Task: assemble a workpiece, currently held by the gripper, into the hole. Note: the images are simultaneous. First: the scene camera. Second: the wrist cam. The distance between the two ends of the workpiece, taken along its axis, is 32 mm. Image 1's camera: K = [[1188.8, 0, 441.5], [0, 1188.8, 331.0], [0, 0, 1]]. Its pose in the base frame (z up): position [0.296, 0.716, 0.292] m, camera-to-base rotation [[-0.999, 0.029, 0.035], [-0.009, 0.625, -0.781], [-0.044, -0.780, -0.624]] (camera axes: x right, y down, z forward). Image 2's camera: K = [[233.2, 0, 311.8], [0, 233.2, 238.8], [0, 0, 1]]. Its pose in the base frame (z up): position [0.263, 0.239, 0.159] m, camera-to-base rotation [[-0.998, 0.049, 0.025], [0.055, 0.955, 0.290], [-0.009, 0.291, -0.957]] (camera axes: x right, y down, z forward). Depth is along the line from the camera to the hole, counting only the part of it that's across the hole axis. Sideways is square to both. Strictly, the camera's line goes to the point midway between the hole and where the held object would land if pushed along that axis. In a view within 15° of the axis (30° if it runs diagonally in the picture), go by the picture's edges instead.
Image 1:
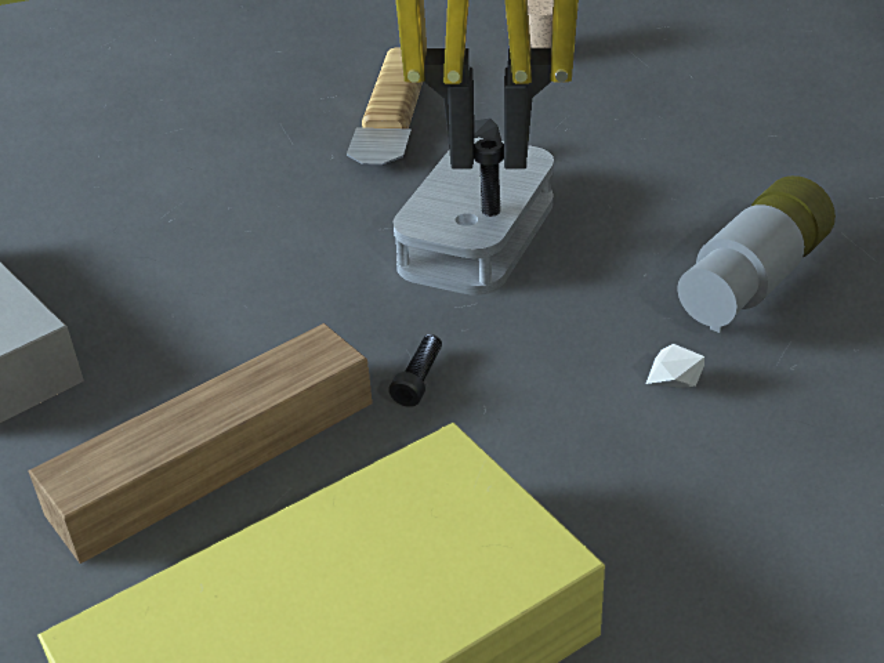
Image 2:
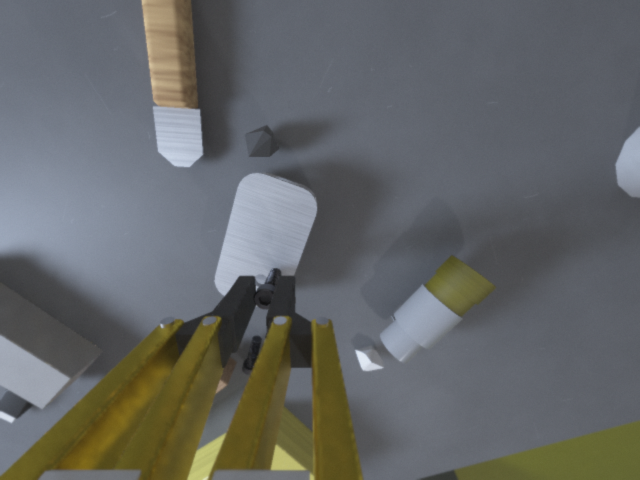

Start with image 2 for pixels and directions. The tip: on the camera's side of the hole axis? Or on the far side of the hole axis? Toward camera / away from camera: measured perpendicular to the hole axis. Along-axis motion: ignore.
camera's side
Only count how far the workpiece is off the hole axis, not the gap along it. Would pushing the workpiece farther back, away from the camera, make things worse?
No
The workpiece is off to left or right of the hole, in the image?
Right
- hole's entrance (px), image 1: (466, 219)
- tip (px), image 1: (491, 211)
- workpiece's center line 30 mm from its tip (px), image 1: (488, 148)
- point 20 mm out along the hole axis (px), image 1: (465, 177)
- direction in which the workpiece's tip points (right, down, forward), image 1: [0.06, 0.78, 0.63]
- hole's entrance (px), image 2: (260, 280)
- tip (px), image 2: (275, 273)
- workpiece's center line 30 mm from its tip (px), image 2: (265, 298)
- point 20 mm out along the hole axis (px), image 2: (253, 297)
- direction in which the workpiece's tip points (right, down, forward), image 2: [0.02, -0.29, 0.96]
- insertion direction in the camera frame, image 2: [0.01, -0.29, 0.96]
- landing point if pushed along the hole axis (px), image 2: (275, 273)
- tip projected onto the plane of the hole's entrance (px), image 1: (491, 212)
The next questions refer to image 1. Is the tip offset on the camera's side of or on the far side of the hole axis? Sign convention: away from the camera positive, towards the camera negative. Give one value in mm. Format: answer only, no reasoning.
5
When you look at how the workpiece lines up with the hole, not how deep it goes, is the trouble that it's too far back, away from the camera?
Yes
